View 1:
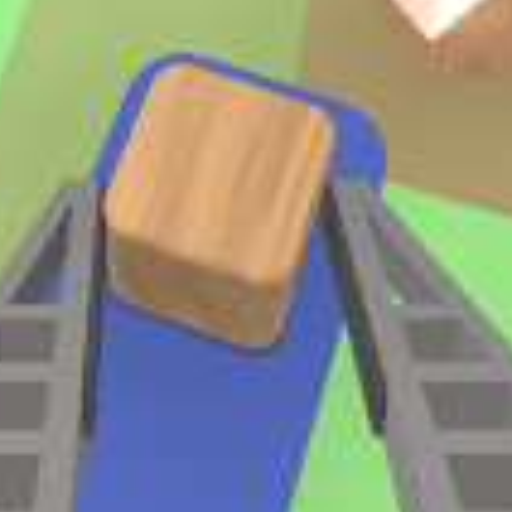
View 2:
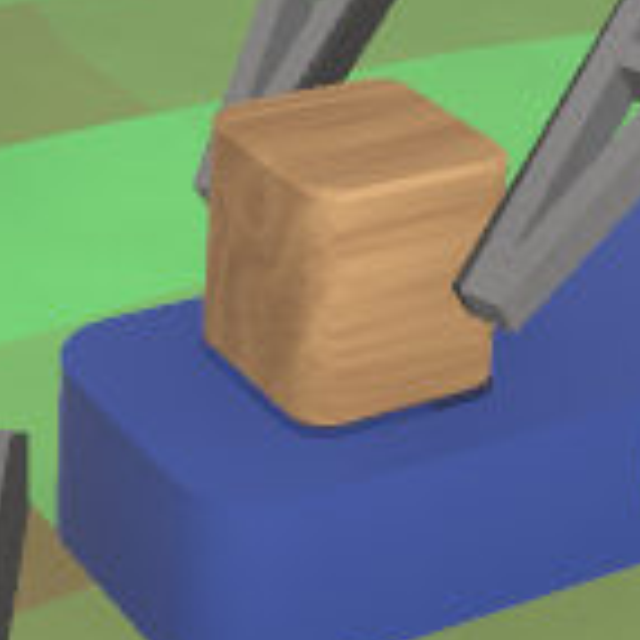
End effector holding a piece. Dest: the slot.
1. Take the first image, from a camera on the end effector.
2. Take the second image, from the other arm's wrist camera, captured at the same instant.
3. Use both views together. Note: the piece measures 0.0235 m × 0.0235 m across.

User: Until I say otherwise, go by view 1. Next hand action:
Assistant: It's lined up and straight, so push it straight in.

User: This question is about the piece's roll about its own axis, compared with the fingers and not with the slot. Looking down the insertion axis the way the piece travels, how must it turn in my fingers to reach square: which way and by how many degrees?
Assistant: Counterclockwise, 21 degrees

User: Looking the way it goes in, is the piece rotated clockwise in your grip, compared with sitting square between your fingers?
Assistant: Yes

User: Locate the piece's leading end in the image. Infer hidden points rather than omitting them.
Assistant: (215, 243)

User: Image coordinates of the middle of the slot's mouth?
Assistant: (215, 246)

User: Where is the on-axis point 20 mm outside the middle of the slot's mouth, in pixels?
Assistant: (221, 187)

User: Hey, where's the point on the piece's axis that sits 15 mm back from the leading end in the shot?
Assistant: (219, 200)

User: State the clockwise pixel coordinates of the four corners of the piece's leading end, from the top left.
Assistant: (166, 145), (317, 198), (268, 352), (108, 291)

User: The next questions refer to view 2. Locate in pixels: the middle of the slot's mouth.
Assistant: (344, 362)

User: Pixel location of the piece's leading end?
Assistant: (344, 358)

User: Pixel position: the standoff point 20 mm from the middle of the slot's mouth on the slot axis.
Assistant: (356, 185)

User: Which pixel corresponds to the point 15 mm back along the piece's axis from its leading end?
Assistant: (353, 225)

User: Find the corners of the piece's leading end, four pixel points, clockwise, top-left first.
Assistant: (198, 333), (374, 290), (494, 383), (310, 434)

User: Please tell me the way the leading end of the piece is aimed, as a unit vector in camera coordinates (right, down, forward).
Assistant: [-0.05, 0.95, 0.31]

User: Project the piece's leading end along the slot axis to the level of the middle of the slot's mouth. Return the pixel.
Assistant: (343, 363)

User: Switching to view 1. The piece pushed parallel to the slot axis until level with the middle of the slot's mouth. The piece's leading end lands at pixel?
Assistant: (215, 245)
